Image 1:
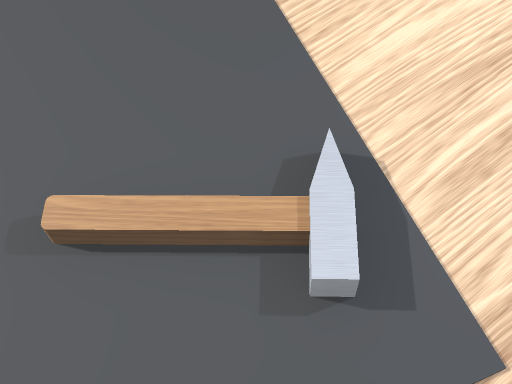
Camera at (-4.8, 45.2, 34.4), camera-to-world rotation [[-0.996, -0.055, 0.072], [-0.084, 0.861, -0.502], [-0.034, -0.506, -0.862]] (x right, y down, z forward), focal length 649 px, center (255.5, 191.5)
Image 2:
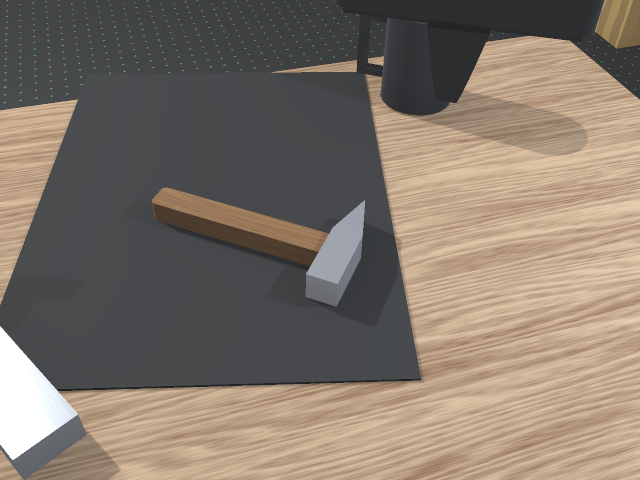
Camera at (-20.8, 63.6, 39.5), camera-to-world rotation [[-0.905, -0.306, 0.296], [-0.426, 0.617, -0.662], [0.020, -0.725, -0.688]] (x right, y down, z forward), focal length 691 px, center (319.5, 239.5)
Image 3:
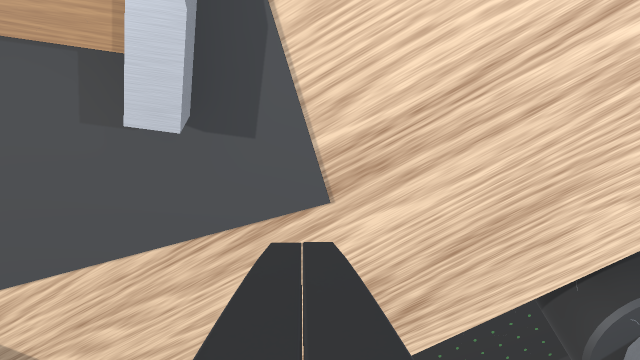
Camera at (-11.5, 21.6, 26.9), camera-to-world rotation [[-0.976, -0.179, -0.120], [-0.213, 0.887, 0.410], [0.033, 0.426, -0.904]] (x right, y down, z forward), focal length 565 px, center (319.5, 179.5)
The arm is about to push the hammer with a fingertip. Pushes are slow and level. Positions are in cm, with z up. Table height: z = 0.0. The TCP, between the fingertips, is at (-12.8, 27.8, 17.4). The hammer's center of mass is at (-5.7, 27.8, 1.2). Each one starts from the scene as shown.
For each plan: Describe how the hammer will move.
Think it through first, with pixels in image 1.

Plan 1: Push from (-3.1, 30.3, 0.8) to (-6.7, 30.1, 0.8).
Center of mass: (316, 223)
Path: (268, 264) to (333, 265)
Looking along the push, its line passes 2.4 cm right of the center of mass.
Pushing on the right turns it counterclockwise.
Answer: It slides, and turns counterclockwise by about 25° (seen from above).

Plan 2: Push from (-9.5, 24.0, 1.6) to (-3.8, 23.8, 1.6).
Center of mass: (316, 223)
Path: (384, 167) to (288, 159)
Looking along the push, its line passes 4.0 cm right of the center of mass.
Pushing on the right turns it counterclockwise.
Answer: It slides, and turns counterclockwise by about 35° (seen from above).

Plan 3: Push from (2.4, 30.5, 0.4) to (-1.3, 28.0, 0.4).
Center of mass: (316, 223)
Path: (172, 263) to (241, 228)
Looking along the push, its line passes 2.3 cm left of the center of mass.
Pushing on the left turns it clockwise.
Answer: It slides, and turns clockwise by about 20° (seen from above).
